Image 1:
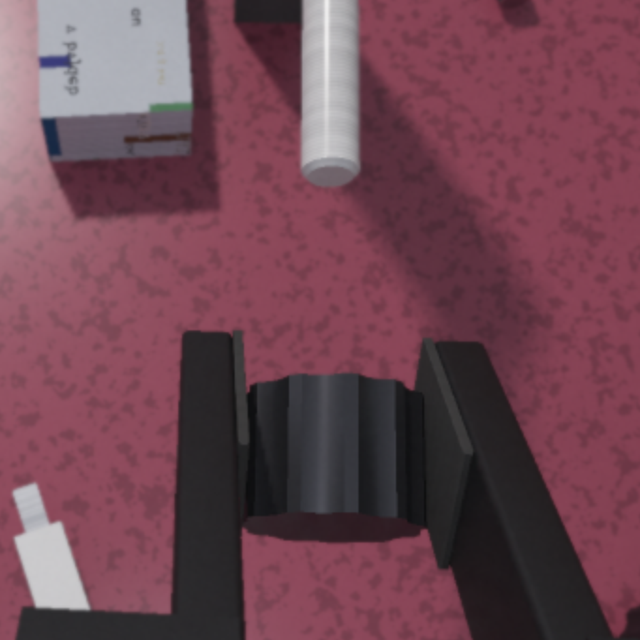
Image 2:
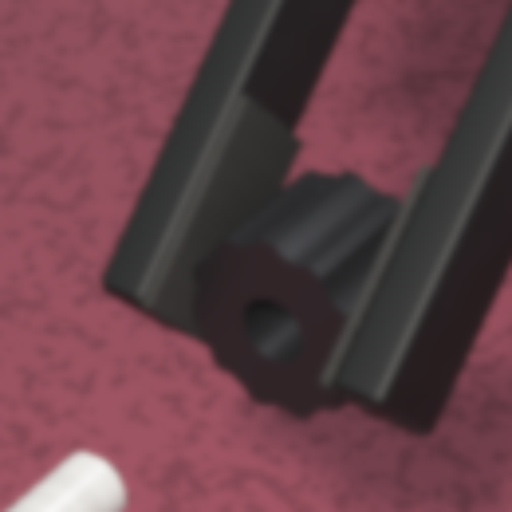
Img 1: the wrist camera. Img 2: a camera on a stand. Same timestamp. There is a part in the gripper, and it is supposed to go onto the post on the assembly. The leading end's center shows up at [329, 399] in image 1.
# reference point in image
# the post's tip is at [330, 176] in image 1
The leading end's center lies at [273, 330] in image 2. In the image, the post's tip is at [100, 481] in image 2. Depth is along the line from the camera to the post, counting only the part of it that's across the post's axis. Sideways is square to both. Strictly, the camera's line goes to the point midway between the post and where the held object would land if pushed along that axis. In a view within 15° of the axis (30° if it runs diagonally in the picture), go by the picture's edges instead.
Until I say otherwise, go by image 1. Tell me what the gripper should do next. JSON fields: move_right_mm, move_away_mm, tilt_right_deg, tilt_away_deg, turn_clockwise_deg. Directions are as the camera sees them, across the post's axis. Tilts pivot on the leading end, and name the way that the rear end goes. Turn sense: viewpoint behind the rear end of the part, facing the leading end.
{"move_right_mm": 0.0, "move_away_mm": 0.0, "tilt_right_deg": 0, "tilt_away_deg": 0, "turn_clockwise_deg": 0}
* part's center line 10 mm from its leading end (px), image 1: [329, 484]
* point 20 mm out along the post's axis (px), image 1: [330, 330]
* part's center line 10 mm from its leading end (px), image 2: [329, 281]
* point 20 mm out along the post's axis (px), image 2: [223, 373]
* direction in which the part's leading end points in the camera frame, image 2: [-0.60, 0.57, -0.57]
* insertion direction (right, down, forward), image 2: [-0.60, 0.57, -0.57]
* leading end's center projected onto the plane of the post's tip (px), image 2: [100, 481]
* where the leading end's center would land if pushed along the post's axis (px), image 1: [330, 176]
